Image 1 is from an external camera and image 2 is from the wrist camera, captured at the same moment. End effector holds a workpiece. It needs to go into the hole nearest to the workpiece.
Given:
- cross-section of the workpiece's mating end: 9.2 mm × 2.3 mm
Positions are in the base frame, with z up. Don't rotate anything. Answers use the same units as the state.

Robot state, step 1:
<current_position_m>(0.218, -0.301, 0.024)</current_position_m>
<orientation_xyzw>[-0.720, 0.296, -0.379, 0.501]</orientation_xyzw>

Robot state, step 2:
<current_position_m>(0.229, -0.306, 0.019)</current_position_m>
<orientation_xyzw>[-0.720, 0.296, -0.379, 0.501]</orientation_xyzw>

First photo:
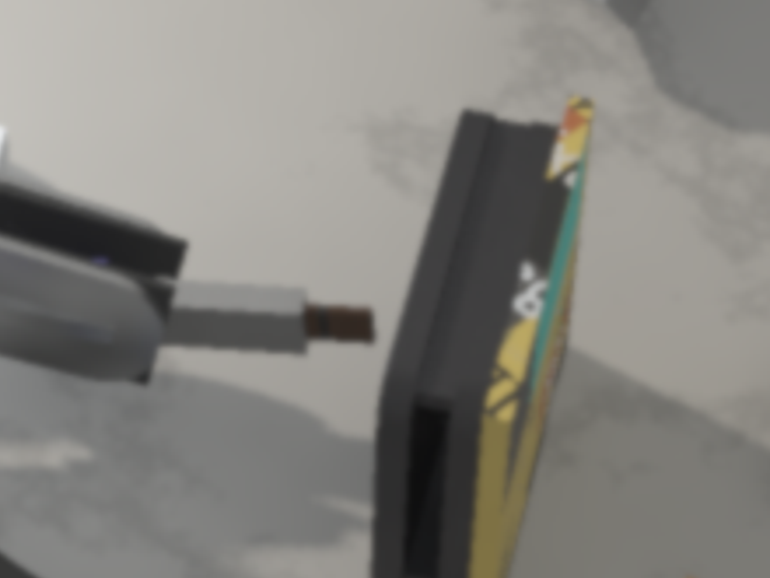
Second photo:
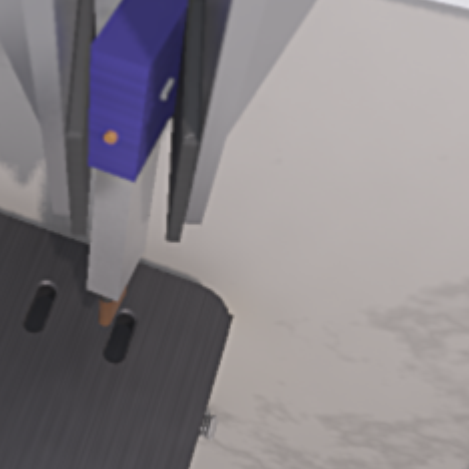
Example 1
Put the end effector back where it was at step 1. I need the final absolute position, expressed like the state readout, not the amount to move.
(0.218, -0.301, 0.024)
